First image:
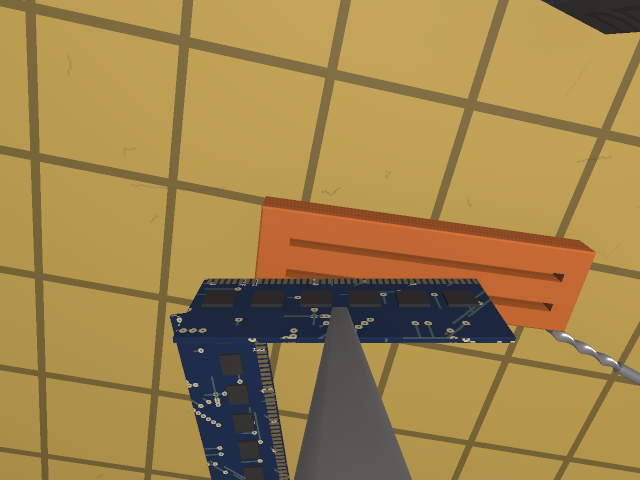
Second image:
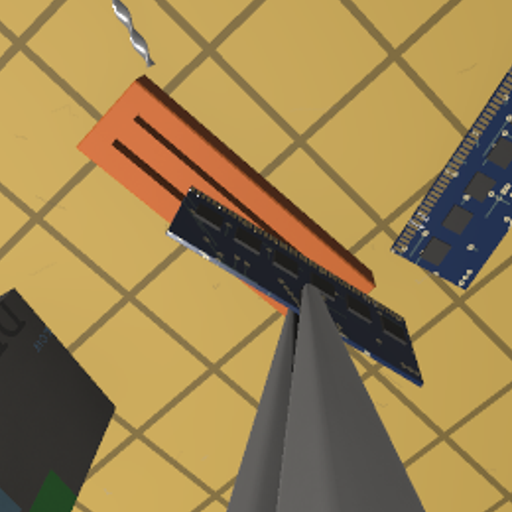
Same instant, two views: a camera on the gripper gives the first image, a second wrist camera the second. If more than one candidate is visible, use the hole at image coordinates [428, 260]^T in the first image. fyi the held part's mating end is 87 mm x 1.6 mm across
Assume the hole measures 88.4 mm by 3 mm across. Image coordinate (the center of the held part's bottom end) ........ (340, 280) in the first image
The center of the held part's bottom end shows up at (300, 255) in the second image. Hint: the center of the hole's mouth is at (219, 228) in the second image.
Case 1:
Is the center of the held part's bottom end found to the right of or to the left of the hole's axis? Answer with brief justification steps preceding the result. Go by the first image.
Leading end at (340, 280), hole at (428, 260)
Gap along the axis ≈ 0.1 mm
Pushed straight in, it lands at (340, 280)
Its miss has a component of 90.4 px to the left
Scale that way ≈ 3.15 px/mm
Offset = 90.4 / 3.15 = 28.7 mm
Final answer: left
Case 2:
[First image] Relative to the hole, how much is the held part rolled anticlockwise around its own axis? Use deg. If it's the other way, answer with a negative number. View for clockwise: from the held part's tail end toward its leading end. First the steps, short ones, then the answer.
Across its leading end, its midline runs from (211, 280) to (469, 280)
Matched to the hole, that would run from (211, 263) to (465, 296)
So it's rolled about 8° anticlockwise
Final answer: 8
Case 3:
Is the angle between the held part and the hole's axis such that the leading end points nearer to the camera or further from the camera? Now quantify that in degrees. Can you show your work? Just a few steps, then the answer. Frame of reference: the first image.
Leading end at (340, 280)
10 mm back along its center line: (341, 295)
If it were straight, that would be at (341, 295)
The difference has a component of 0.0 px further from the camera
At about 2.94 px/mm, that's 0.0 / 2.94 = 0.0 mm
Its tail end leans asin(0.0 / 10) = 0° that way
Final answer: 0°
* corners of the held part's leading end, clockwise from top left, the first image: (211, 278), (469, 278), (469, 282), (212, 282)
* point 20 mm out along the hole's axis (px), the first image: (444, 291)
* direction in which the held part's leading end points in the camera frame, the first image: [0.00, -0.37, 0.93]
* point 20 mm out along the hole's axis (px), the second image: (209, 258)
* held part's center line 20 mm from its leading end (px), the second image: (300, 288)
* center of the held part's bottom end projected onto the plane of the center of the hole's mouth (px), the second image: (300, 255)
